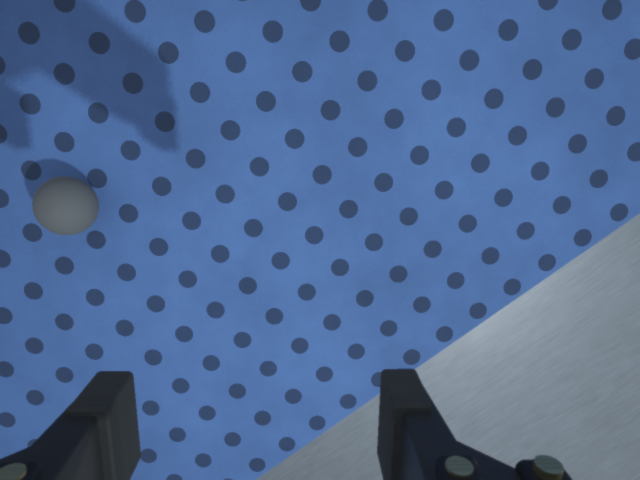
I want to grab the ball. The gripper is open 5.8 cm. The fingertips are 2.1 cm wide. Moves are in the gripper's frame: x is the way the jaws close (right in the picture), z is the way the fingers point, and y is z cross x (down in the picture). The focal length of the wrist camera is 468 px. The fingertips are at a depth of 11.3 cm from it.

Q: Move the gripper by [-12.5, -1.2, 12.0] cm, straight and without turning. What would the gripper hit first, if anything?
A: Nothing
